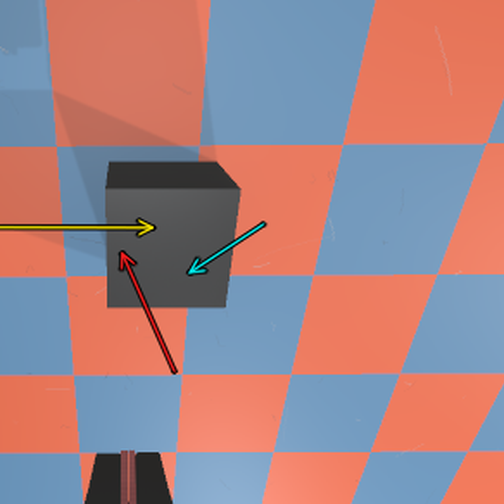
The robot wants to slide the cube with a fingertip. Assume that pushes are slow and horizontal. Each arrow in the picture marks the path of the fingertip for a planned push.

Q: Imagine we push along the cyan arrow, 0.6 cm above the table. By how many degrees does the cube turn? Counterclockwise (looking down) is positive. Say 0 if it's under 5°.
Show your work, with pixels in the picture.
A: The push goes from [263, 224] to [190, 272].
In the picture, it goes mostly left.
The center of mass is at [164, 231]. Projected to the push's height, it's at [161, 219].
The push's line passes below the center of mass.
Pushing left, below the center of mass, turns it clockwise.
Answer: -29
